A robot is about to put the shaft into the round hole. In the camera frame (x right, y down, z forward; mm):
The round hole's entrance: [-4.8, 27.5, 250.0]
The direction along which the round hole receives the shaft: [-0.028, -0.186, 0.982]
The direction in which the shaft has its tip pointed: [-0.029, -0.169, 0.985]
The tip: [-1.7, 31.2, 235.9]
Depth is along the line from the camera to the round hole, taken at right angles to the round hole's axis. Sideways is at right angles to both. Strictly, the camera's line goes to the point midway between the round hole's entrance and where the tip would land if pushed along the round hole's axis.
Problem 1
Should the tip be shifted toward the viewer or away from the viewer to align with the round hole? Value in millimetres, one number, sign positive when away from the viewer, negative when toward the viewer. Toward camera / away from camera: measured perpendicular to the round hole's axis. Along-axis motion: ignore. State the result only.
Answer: -1.1
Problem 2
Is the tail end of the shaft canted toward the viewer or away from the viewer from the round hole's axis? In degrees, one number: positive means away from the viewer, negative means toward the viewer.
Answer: -1
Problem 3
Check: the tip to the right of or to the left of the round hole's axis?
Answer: Right
